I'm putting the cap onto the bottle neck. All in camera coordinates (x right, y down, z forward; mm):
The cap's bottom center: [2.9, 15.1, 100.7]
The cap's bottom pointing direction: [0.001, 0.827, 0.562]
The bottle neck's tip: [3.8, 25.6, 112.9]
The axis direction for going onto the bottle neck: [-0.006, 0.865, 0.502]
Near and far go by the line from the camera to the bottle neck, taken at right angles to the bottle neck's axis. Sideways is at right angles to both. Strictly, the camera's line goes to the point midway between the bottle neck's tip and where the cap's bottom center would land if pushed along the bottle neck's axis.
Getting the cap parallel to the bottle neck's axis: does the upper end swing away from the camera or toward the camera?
Away
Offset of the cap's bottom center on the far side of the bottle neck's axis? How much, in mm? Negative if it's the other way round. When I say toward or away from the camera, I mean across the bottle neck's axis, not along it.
-5.4
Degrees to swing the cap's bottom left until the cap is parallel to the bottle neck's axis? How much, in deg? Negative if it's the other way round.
0
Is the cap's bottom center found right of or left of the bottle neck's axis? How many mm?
Left, 0.8 mm
